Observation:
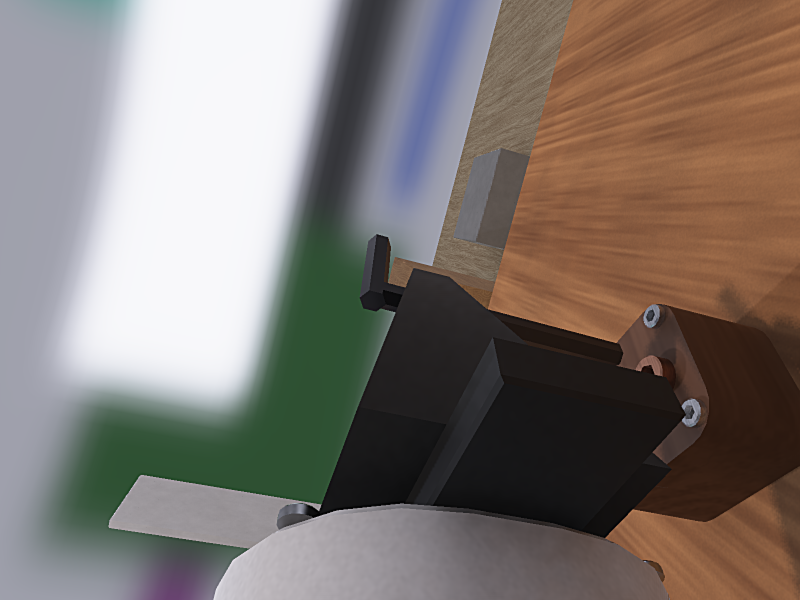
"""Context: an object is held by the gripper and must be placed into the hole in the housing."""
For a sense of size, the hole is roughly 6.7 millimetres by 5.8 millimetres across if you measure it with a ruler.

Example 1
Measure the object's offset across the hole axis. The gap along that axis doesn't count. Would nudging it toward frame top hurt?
Yes
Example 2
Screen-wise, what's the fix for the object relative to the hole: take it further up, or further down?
Take it further down on the screen.
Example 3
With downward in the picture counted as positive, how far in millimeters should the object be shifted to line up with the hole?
+3 mm
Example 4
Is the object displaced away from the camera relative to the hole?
No
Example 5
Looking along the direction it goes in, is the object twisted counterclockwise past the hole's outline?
Yes.
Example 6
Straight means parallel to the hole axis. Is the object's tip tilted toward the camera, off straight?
Yes.
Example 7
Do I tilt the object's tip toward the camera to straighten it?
No.
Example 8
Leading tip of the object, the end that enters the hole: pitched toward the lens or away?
Toward the lens
